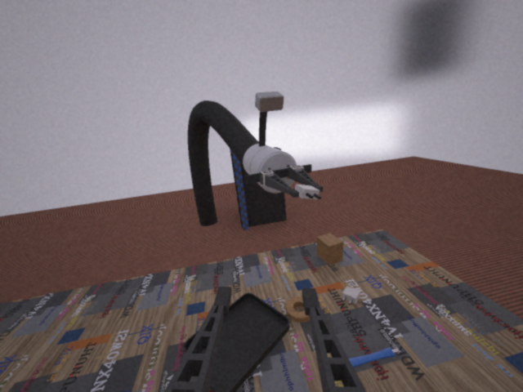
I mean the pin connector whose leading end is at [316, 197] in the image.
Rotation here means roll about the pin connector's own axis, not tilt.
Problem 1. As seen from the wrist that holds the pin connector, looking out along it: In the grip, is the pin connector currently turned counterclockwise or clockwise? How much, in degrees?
17° counterclockwise

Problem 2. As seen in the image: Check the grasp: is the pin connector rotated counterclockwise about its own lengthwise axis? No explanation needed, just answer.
No

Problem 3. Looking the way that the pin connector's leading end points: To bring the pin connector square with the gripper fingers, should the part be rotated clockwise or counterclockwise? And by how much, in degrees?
17° clockwise
